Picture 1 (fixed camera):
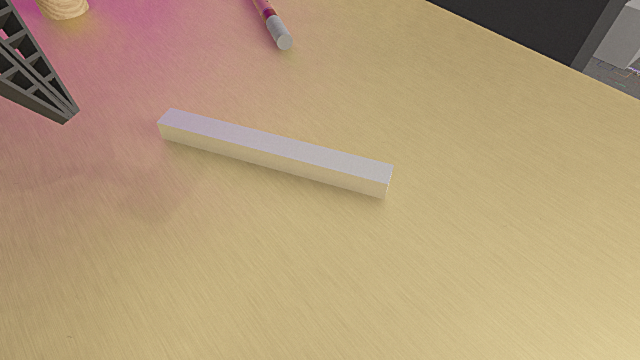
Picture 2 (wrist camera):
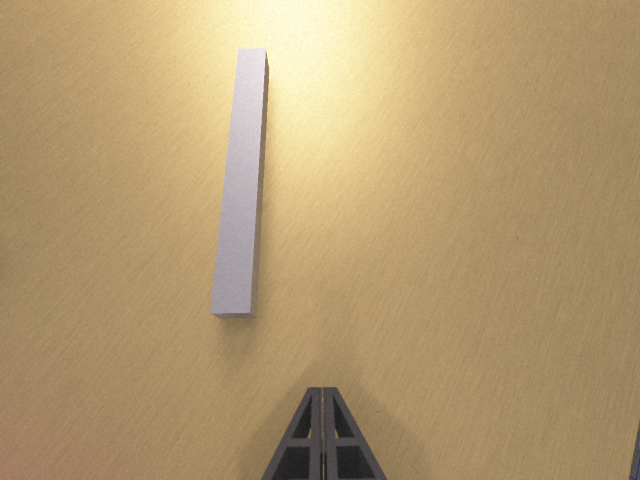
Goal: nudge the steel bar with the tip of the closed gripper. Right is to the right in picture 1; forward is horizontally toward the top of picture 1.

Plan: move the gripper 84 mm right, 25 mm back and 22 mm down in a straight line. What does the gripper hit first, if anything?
Nothing
